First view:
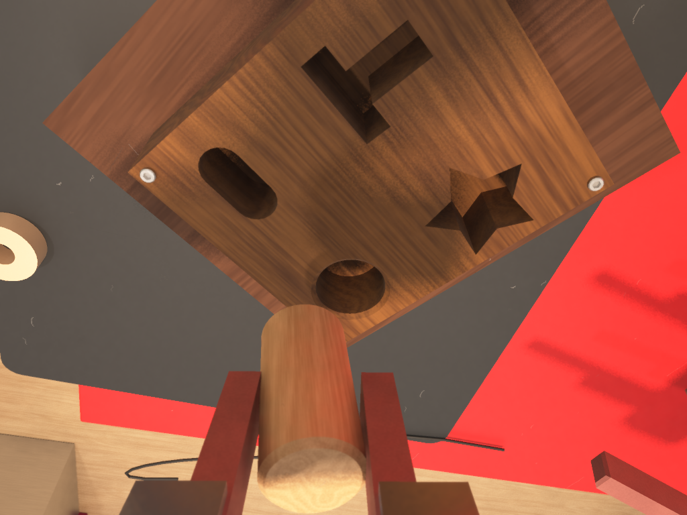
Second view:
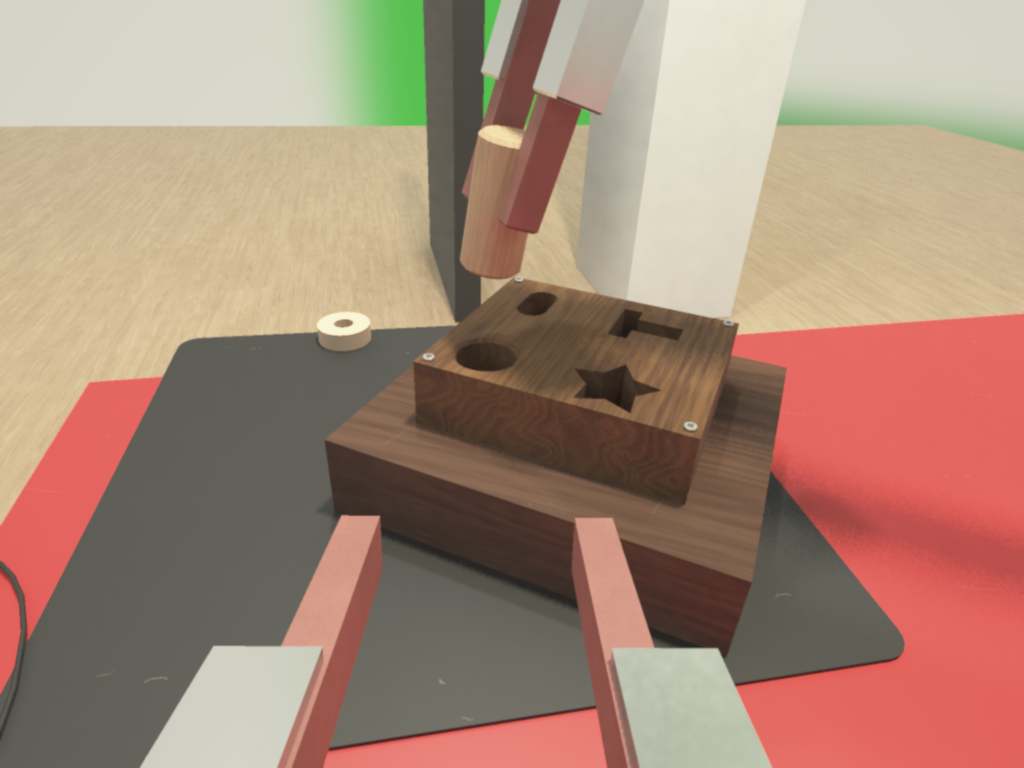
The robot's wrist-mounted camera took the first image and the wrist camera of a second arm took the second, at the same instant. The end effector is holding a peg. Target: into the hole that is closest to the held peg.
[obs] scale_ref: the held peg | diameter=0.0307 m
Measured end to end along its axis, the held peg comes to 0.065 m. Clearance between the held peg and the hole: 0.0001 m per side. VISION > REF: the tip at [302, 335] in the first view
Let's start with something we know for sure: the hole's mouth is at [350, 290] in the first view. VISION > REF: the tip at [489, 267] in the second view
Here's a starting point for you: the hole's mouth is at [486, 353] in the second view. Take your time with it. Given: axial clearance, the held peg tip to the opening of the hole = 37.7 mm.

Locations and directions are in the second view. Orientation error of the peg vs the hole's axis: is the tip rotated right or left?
left
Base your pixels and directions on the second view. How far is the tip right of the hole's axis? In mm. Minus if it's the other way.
+0.9
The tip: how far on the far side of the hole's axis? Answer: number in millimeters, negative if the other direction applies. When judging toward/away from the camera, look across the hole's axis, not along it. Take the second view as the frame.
+21.3
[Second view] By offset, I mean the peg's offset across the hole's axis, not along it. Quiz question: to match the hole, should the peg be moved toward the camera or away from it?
Toward it
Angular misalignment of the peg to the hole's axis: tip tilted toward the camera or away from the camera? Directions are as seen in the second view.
away
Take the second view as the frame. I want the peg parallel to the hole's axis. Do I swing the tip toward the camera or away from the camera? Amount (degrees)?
toward, 2 degrees
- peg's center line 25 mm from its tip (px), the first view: [306, 381]
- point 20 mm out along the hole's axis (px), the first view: [351, 321]
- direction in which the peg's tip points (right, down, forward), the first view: [-0.11, -0.50, 0.86]
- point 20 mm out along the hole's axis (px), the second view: [487, 317]
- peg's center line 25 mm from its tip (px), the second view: [498, 219]
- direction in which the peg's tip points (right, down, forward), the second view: [-0.18, 0.82, 0.55]
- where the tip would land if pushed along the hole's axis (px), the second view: [488, 334]
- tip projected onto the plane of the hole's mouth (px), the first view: [306, 273]
